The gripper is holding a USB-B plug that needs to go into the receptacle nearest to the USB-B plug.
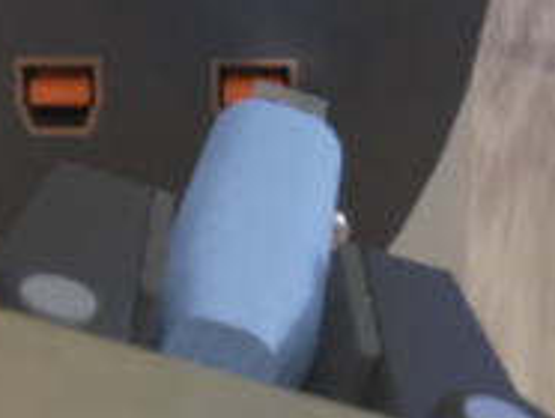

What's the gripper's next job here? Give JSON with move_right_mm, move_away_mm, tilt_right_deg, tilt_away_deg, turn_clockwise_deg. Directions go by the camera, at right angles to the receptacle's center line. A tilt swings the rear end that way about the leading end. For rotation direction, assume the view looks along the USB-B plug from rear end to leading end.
{"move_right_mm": -3.0, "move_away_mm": -1.7, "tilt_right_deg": 7, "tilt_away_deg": 0, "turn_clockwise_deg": -16}

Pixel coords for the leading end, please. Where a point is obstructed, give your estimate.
(282, 119)

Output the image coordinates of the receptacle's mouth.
(254, 97)

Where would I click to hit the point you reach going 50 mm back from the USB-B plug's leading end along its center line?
(221, 353)

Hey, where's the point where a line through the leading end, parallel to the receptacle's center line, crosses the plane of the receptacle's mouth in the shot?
(281, 109)

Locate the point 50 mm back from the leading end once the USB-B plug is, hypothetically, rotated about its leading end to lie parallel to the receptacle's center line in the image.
(307, 350)
